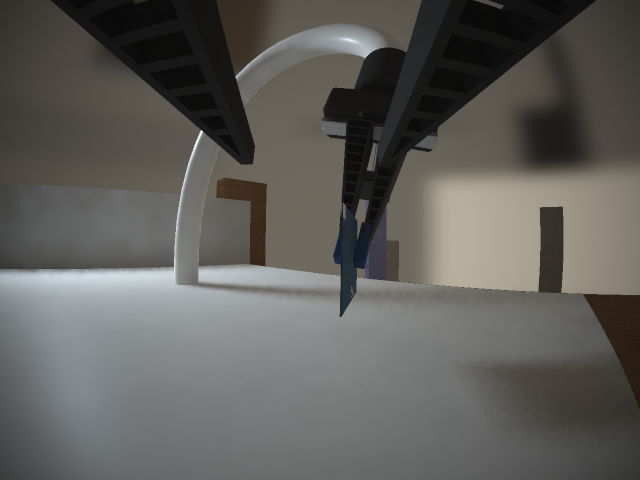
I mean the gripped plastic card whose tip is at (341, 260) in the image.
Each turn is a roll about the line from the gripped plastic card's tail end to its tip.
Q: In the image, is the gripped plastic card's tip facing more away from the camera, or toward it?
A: Toward
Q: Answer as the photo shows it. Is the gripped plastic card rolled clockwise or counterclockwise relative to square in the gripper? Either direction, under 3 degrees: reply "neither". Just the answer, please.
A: Counterclockwise
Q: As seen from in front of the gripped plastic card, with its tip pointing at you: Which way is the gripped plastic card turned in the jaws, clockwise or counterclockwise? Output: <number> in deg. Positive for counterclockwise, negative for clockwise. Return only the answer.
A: +10
